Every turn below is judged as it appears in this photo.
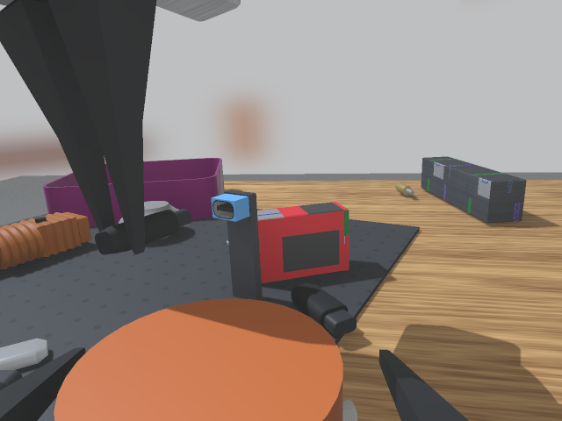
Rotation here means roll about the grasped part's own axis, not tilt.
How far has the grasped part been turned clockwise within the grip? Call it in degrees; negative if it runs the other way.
-9
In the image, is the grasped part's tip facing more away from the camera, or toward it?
Away
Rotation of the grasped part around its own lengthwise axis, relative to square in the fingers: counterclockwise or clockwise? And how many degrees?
9° counterclockwise
